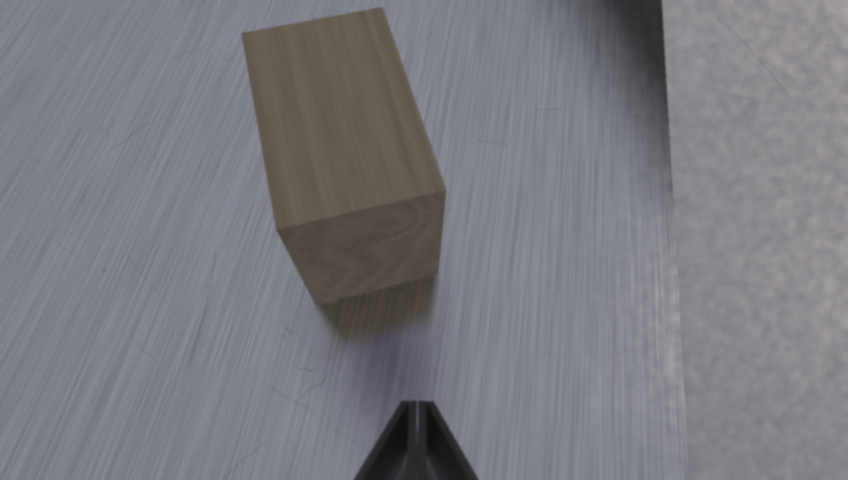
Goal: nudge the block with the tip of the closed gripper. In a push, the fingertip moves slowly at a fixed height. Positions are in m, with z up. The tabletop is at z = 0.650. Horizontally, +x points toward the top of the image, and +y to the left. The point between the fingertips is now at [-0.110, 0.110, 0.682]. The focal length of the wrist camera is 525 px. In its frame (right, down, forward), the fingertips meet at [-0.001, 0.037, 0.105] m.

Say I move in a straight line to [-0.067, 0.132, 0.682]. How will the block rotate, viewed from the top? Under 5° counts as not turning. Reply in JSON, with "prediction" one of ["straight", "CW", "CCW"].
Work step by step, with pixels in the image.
The push goes from [417, 425] to [326, 231].
In the image, it goes mostly up.
The center of mass is at [347, 163]. Projected to the push's height, it's at [343, 144].
The push's line passes left of the center of mass.
Pushing up, left of the center of mass, turns it clockwise.
Answer: {"prediction": "CW"}
